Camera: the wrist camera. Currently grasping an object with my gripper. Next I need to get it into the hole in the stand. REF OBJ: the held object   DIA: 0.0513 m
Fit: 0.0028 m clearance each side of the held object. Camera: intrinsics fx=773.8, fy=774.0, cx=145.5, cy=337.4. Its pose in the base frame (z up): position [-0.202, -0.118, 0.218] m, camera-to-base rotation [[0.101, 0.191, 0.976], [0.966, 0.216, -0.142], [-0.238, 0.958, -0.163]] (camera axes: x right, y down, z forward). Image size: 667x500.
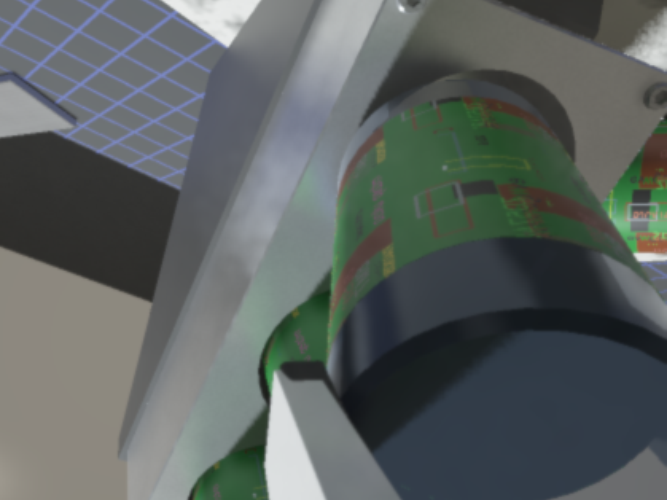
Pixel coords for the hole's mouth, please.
[462, 182]
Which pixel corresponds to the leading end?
[443, 182]
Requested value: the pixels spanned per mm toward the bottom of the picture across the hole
3.8
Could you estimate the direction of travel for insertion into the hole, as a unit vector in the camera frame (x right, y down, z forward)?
[-0.02, -0.54, 0.84]
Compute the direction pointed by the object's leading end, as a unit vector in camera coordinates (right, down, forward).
[0.22, -0.53, 0.82]
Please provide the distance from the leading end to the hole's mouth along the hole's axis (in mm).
7.1
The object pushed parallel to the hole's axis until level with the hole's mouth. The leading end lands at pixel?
[434, 172]
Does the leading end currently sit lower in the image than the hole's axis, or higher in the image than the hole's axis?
Higher
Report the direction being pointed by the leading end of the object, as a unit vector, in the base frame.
[0.72, -0.01, -0.69]
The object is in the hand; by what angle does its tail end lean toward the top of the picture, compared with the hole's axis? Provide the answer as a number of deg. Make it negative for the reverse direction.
0
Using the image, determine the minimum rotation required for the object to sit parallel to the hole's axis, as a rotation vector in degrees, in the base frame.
[-10, -2, -10]
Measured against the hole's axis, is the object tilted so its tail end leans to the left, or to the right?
Left
